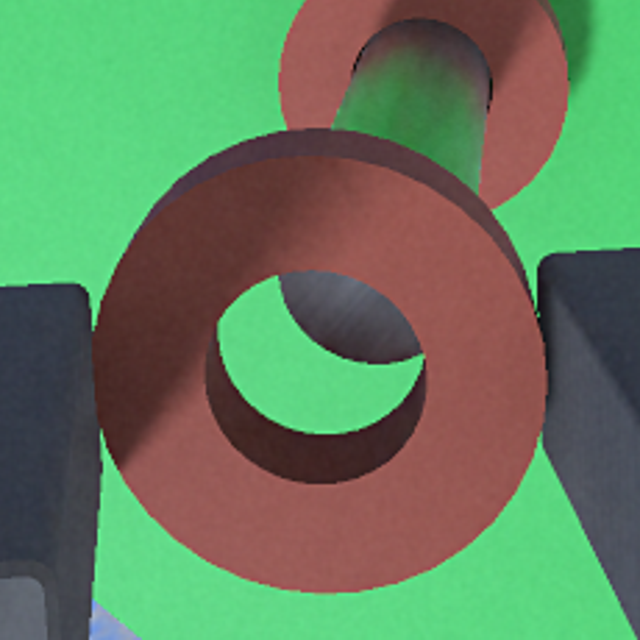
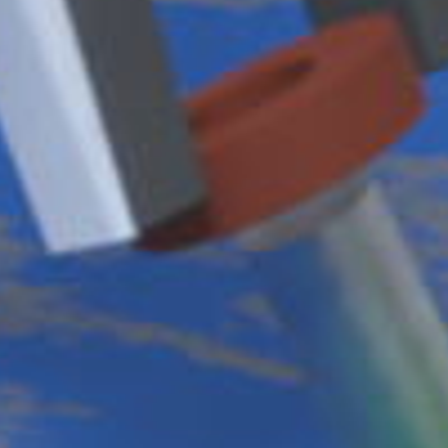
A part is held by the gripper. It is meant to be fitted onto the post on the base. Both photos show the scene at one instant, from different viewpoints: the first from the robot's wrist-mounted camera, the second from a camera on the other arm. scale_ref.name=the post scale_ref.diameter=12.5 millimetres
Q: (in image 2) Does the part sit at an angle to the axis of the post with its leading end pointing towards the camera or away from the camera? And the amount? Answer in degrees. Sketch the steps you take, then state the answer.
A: If it were straight, the part would be seen about 71° from end-on
It's seen about 76° from end-on
Its back end leans 76 - 71 = 5° away from the camera, so its leading end points towards the camera
Answer: Towards, 5 degrees
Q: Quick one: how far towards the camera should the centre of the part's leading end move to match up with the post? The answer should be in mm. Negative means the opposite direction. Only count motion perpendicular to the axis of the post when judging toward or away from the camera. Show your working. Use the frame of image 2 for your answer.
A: Image 2: leading end at [277, 175], post at [304, 210]
Image 1: leading end at [321, 334], post at [372, 274]
Let g be the gap along the axis, d the offset away from image 2's camera, and s the offset to the right in image 2
s ≈ -0.8 mm
In image 2 it looks 4.0 mm out along the axis: 0.94 g + 0.33 d = 4.0
In image 1 it looks 4.5 mm out along the axis: 0.36 g - 0.85 d + 0.4 s = 4.5
Solving: g = 5.4 mm, d = -3.4 mm
Answer: -3.4
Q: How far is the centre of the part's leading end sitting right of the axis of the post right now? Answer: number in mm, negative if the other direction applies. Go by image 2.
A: -0.8
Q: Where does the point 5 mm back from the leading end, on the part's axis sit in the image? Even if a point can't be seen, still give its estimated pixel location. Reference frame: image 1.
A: [317, 362]
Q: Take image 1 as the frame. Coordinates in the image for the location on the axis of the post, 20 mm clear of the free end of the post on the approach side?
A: [338, 402]
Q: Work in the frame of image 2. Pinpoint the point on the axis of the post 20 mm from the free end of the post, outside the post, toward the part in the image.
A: [213, 21]
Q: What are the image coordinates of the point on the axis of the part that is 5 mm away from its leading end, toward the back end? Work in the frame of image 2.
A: [254, 125]
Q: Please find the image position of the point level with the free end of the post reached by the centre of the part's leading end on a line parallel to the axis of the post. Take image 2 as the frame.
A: [301, 226]
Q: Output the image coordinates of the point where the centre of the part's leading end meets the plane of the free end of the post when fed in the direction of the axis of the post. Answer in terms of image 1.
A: [331, 303]
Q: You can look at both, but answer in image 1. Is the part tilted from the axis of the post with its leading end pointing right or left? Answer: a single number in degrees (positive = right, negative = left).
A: -3
